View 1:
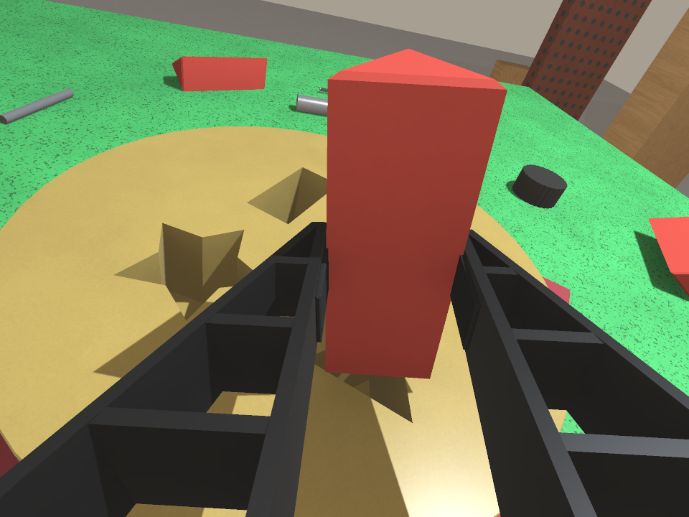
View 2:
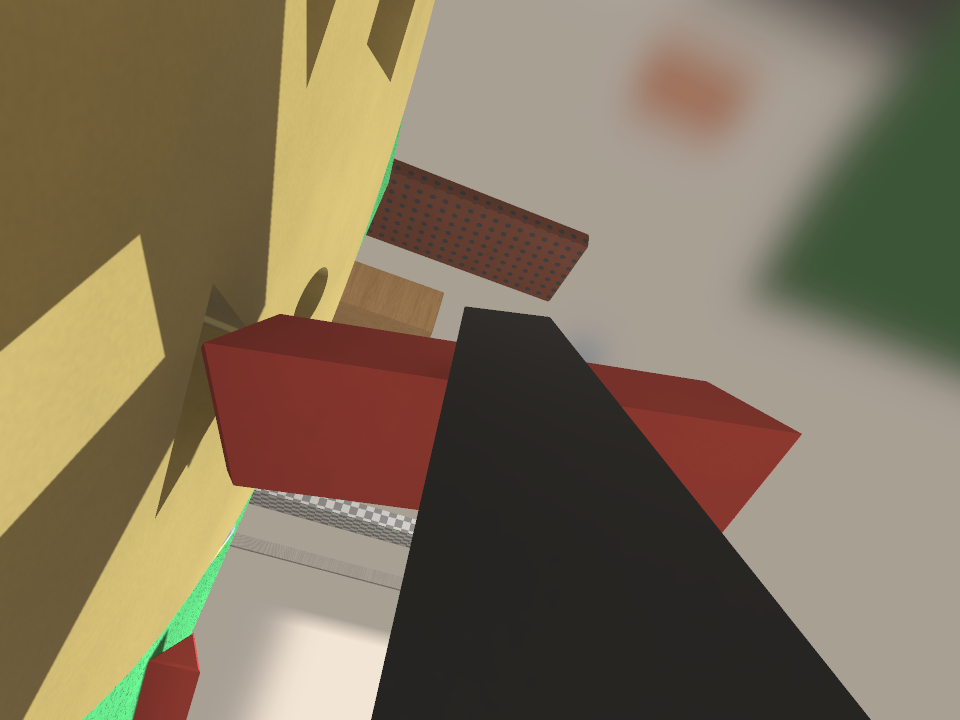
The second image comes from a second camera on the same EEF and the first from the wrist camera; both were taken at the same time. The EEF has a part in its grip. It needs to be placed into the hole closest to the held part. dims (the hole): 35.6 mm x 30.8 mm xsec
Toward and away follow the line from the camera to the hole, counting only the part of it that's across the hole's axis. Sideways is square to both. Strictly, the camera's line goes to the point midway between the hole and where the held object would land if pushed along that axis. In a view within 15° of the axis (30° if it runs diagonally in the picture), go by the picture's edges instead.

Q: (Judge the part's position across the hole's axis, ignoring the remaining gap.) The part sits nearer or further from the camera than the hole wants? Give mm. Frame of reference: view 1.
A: Further, 2.8 mm.

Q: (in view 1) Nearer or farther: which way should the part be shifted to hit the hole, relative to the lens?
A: Nearer

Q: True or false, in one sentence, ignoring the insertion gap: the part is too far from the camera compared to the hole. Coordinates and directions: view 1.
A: True, it is too far from the camera.

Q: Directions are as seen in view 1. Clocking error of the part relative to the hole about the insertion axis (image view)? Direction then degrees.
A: CCW 24 deg

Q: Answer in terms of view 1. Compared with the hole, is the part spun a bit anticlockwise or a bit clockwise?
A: anticlockwise

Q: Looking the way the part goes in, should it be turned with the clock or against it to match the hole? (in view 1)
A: With it

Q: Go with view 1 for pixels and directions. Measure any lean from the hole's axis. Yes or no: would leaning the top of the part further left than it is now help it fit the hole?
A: no

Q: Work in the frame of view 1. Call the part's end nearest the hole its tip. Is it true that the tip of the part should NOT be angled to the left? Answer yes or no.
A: no
